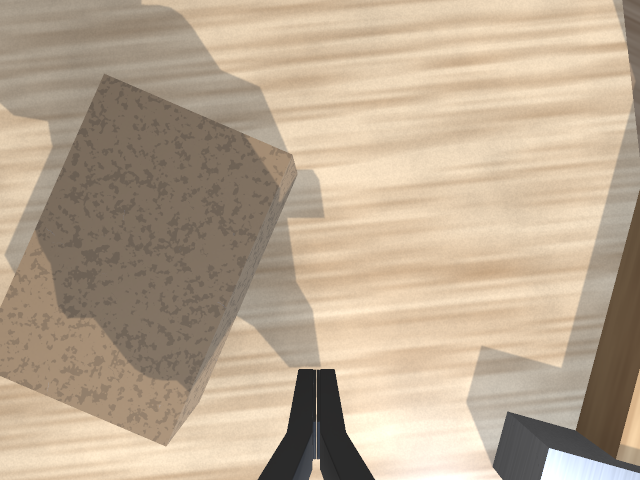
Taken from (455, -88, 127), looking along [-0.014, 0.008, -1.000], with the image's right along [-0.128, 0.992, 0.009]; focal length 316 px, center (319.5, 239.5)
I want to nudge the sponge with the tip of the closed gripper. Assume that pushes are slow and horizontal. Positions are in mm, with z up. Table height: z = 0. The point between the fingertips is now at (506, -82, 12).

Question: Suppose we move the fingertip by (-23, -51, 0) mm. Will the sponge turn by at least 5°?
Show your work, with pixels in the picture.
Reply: The push goes from (316, 387) to (183, 304).
In the picture, it goes mostly left.
The center of mass is at (157, 257).
The push's line passes below the center of mass.
Pushing left, below the center of mass, turns it clockwise.
Answer: Yes.

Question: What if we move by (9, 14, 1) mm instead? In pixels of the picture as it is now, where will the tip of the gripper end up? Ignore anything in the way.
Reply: (353, 418)
